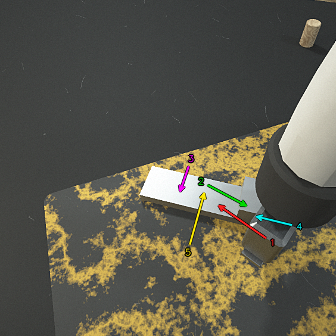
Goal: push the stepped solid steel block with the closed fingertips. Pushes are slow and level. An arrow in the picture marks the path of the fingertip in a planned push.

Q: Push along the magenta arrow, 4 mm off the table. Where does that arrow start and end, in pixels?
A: From (188, 166) to (180, 190)

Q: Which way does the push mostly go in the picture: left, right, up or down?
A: down

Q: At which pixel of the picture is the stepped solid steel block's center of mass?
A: (216, 197)

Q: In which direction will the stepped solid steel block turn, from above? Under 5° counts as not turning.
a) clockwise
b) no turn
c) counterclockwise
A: c
